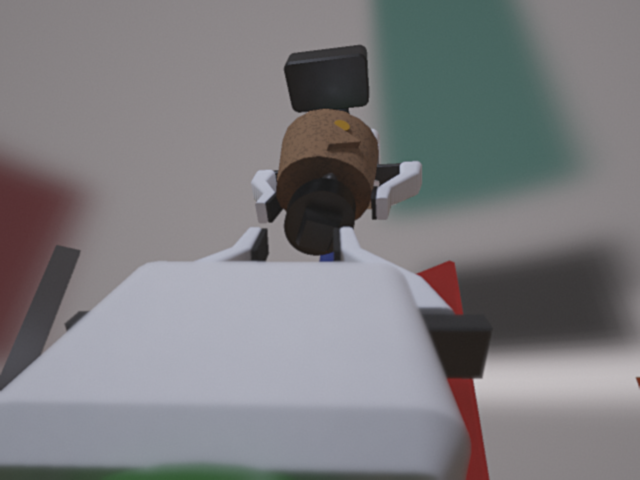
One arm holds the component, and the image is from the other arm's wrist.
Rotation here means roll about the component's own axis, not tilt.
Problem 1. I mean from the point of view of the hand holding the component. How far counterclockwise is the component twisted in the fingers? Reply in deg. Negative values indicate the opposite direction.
23

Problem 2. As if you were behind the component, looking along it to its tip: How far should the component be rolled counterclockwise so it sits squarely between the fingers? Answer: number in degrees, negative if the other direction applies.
-23
